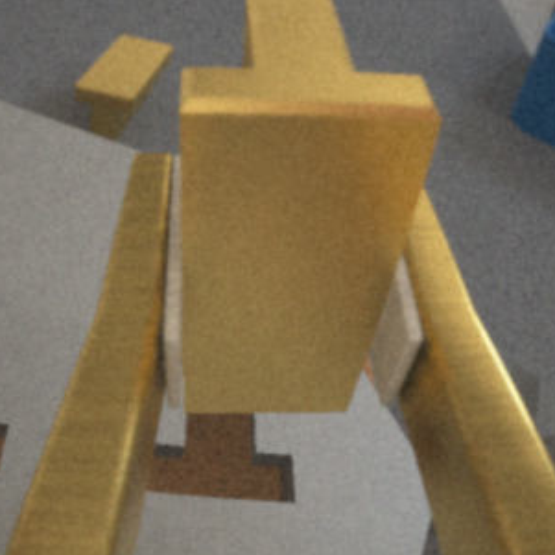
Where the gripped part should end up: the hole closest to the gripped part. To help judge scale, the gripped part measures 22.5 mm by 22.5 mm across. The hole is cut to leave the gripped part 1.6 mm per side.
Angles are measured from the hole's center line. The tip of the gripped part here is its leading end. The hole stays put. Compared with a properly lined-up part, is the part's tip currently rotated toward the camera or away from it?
The tip is rotated 7° away from the camera.
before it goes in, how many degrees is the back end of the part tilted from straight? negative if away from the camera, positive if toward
+7°
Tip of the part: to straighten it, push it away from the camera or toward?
Toward
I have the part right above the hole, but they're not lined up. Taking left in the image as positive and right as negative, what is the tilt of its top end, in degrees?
6°
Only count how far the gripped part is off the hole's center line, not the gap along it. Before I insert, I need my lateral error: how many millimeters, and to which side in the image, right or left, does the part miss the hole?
2.2 mm, right
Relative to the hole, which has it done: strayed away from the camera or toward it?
toward
